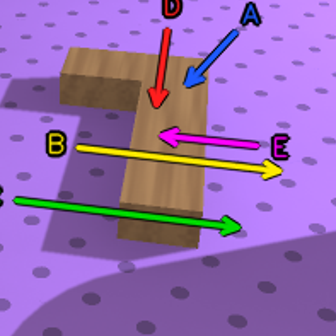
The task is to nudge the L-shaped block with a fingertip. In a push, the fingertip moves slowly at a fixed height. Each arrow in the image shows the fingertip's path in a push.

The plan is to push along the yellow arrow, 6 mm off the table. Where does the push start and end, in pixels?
From (78, 147) to (278, 171)

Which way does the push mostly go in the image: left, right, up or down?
right

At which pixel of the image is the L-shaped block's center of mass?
(152, 122)

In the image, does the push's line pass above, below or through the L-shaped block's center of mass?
Below it

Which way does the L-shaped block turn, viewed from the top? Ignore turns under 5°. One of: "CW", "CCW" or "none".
CCW
